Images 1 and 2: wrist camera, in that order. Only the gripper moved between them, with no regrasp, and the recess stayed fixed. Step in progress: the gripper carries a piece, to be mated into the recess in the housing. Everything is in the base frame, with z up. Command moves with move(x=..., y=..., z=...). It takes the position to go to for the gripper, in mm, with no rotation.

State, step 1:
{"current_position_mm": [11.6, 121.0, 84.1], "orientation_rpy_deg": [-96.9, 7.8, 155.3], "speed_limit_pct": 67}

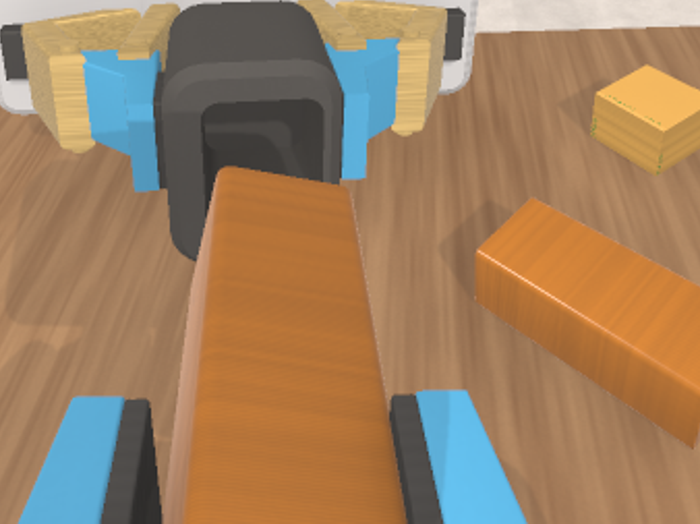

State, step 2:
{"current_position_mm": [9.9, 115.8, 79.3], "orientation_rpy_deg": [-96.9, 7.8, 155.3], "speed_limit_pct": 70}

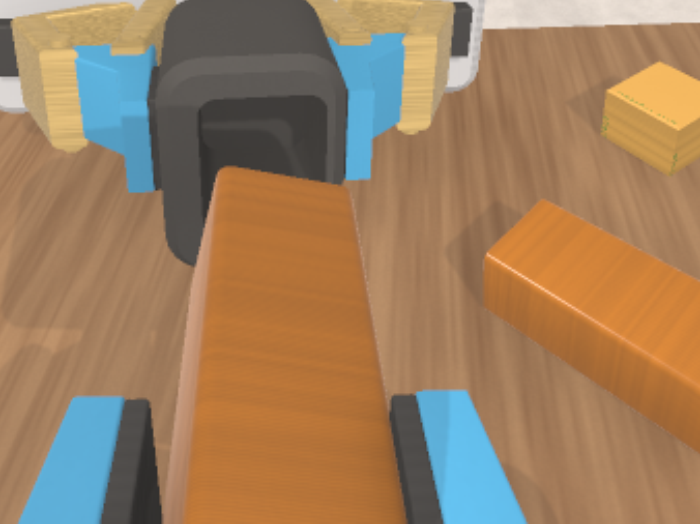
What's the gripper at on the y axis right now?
115.8
